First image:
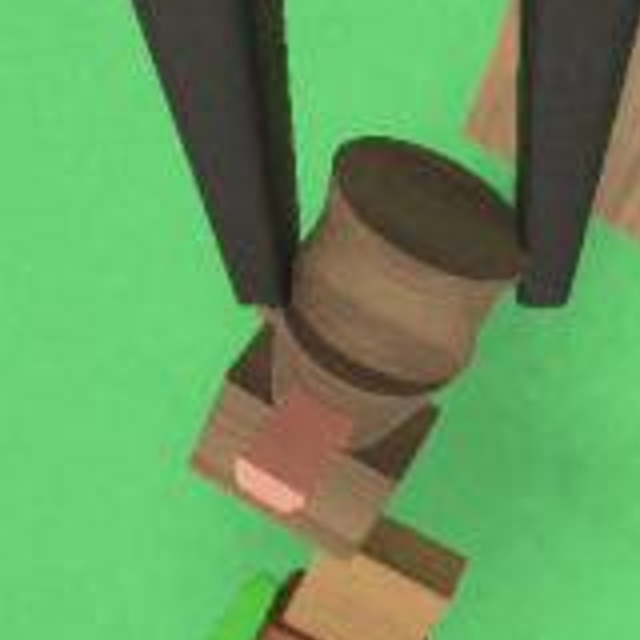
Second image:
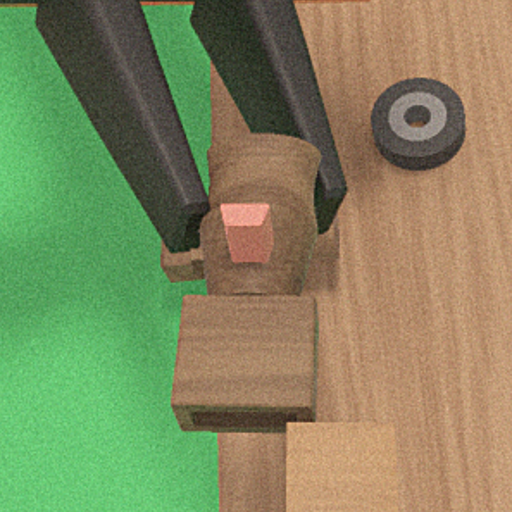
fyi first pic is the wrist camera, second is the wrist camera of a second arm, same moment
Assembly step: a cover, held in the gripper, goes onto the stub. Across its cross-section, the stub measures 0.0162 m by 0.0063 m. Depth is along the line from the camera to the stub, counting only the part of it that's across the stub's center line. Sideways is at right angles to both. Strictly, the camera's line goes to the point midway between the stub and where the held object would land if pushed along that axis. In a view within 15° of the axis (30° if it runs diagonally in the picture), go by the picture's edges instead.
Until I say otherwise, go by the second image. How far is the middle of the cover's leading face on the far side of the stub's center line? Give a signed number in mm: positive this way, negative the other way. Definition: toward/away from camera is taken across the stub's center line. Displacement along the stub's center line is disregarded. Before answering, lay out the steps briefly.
The second image: leading end at [244, 419], stub at [340, 429]
The first image: leading end at [289, 480], stub at [398, 546]
Let g be the gap along the axis, d the offset away from the second image's camera, and s the offset to the right in the second image
s ≈ -14.8 mm
In the second image it looks 1.6 mm out along the axis: 0.94 g - 0.34 d - 0.02 s = 1.6
In the first image it looks 0.0 mm out along the axis: 0.55 g + 0.83 d + 0.07 s = 0.0
Solving: g = 1.5 mm, d = 0.3 mm
Answer: +0.3

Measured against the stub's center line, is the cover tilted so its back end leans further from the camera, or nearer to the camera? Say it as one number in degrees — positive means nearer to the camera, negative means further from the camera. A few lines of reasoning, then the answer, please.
Leading end at [244, 419]
30 mm back along its center line: [256, 250]
If it were straight, that would be at [250, 249]
The difference has a component of 1.0 px further from the camera
At about 2.88 px/mm, that's 1.0 / 2.88 = 0.3 mm
Its back end leans asin(0.3 / 30) = 1° that way, so its leading end points nearer to the camera
Answer: -1

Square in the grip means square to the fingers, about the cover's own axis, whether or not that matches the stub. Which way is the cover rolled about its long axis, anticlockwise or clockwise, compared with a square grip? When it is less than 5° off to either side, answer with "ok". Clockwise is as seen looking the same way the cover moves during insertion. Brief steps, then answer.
Across its leading end, its midline runs from [175, 418] to [314, 420]
Square in the fingers, that would run from [176, 408] to [309, 430]
So it's rolled about 23° clockwise
Answer: clockwise

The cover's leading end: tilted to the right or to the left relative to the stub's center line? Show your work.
Leading end at [244, 419]
30 mm back along its center line: [256, 250]
If it were straight, that would be at [250, 249]
The difference has a component of 6.3 px to the right
At about 5.85 px/mm, that's 6.3 / 5.85 = 1.1 mm
Its back end leans asin(1.1 / 30) = 2° that way, so its leading end points to the left
Answer: left
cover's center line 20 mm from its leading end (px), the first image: [339, 385]
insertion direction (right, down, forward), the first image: [-0.32, 0.63, 0.71]
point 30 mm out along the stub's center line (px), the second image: [336, 256]
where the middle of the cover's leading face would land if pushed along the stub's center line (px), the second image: [243, 429]
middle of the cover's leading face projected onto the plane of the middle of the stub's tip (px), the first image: [286, 487]
